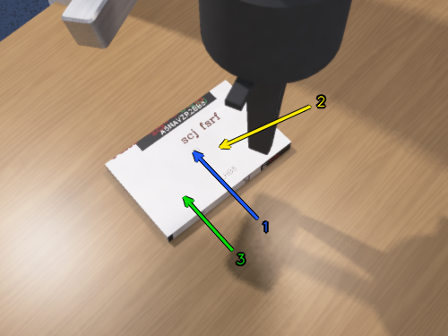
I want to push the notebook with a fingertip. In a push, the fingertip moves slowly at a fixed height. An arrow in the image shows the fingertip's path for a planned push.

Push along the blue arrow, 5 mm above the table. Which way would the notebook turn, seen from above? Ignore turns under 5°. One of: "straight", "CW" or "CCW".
straight
